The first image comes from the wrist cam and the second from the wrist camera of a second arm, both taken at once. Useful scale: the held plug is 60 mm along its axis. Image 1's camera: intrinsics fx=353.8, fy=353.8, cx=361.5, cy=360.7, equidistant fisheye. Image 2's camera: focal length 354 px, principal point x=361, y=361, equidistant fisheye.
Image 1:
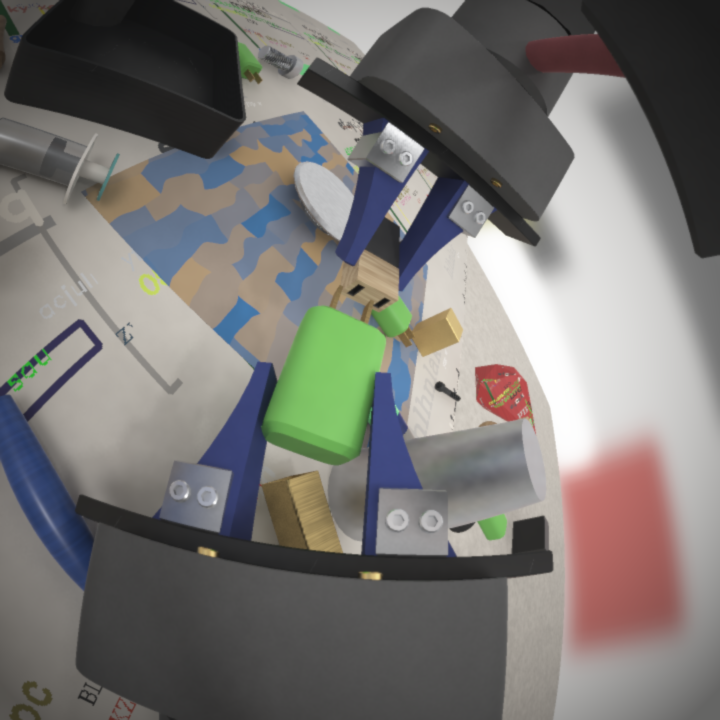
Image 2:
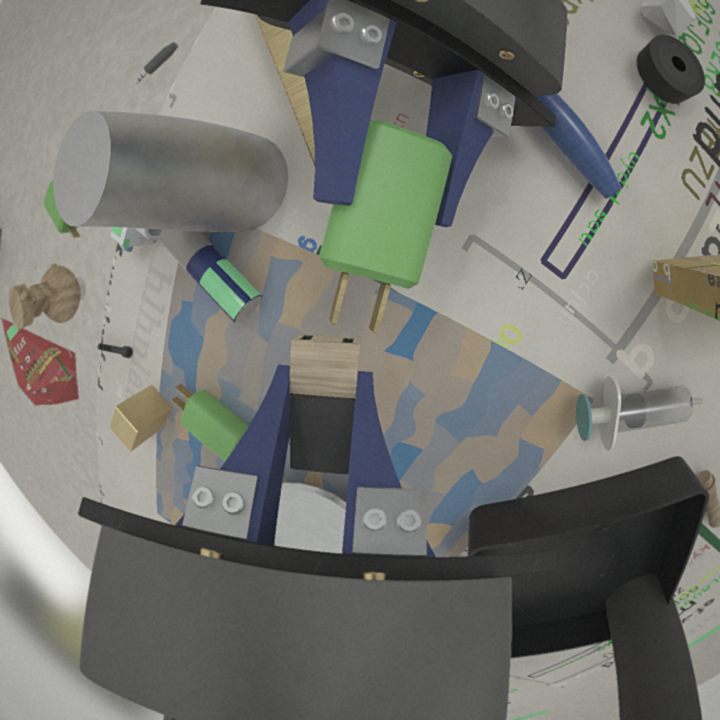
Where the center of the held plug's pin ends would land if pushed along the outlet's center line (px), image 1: x=355, y=287
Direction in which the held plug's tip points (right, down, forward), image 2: [-0.25, 0.94, 0.23]
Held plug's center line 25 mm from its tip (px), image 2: x=374, y=245
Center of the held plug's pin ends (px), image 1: x=354, y=296
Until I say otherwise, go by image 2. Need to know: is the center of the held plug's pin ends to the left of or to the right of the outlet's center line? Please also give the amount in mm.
8 mm right
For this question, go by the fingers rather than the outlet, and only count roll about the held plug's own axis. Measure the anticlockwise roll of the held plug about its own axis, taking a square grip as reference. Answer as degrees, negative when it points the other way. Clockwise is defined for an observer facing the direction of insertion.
-22
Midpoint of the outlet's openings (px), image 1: x=368, y=296
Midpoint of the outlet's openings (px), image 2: x=327, y=339
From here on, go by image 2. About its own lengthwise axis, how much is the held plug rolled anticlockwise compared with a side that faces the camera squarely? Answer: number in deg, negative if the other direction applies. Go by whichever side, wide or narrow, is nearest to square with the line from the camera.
+12
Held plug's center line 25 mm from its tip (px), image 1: x=336, y=351
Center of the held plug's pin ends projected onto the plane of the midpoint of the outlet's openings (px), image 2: x=352, y=341
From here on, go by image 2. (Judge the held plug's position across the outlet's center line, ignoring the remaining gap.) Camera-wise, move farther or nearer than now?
Farther
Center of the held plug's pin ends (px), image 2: x=353, y=327
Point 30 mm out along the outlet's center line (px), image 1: x=363, y=366
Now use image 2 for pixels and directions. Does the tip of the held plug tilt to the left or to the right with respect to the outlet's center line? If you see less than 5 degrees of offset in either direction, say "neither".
Left
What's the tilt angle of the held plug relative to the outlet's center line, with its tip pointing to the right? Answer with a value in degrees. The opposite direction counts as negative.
-10
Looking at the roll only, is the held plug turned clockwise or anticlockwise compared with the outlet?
Anticlockwise
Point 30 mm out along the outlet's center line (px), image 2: x=333, y=240
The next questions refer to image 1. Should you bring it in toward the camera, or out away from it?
Out away from it
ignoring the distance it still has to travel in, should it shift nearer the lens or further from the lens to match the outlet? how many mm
further from the lens, 5 mm
